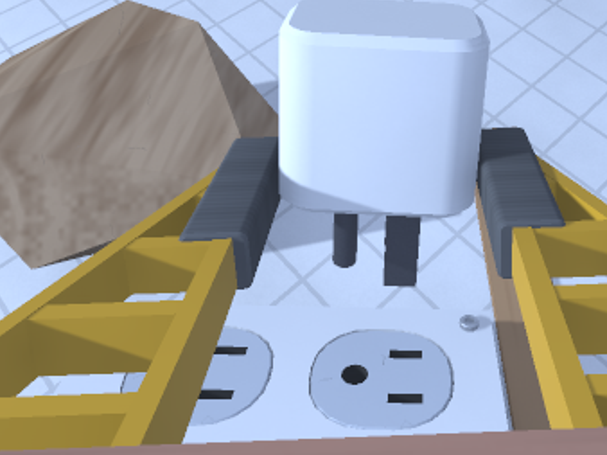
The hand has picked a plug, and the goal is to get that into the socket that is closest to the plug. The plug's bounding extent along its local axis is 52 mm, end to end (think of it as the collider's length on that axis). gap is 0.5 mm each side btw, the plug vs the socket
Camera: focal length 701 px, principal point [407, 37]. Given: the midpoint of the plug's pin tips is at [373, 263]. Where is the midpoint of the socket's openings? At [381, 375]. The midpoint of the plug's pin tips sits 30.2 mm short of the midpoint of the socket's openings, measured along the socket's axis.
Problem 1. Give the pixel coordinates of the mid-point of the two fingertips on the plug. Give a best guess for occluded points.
[380, 154]
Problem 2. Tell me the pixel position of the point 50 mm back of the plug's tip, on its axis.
[385, 25]
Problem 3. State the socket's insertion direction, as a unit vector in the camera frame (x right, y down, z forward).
[-0.02, 0.96, 0.29]
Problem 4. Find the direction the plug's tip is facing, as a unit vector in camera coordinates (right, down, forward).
[-0.06, 0.95, 0.31]
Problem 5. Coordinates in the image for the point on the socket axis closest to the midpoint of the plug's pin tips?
[383, 254]
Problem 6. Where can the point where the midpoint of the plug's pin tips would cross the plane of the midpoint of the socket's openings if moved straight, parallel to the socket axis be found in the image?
[372, 386]
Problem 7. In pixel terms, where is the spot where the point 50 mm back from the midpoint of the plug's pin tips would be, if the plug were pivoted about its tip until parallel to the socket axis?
[376, 22]
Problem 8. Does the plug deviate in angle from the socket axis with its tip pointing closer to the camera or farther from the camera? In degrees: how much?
Farther, 1°
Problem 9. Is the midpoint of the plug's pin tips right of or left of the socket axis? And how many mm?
Left, 2.0 mm
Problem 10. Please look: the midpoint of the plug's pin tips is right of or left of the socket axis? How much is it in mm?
Left, 2.0 mm
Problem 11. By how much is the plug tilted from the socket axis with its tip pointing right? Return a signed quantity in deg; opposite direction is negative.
-2
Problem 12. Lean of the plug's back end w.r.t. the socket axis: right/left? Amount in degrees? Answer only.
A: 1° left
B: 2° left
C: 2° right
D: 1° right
C
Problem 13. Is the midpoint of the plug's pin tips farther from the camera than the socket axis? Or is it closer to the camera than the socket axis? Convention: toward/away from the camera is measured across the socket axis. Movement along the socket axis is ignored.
Closer
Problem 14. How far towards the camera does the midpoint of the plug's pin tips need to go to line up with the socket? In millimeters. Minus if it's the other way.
-3.1
